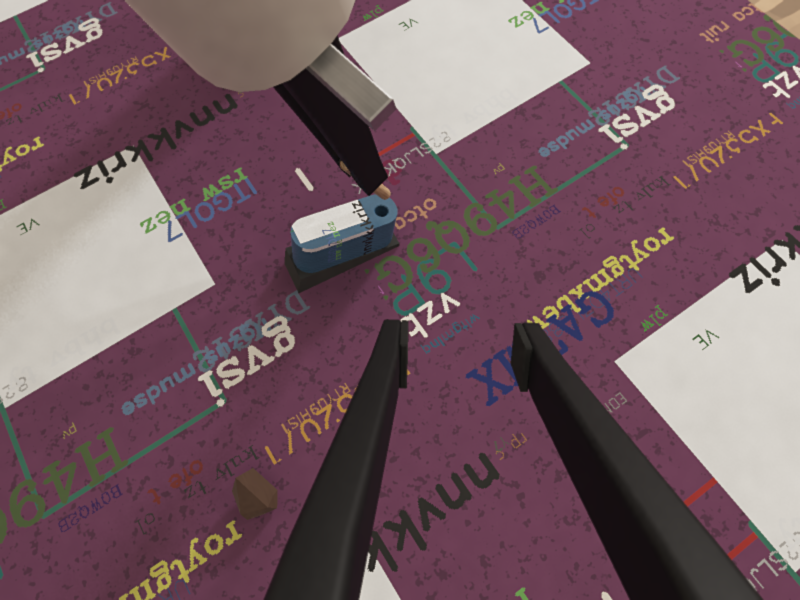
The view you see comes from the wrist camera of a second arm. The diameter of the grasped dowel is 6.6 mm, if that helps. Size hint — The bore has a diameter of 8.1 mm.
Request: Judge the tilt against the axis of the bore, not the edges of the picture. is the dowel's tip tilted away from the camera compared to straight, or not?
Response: yes

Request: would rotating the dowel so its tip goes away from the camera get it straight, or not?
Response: no

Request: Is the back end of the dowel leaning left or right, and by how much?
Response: Left, 22°
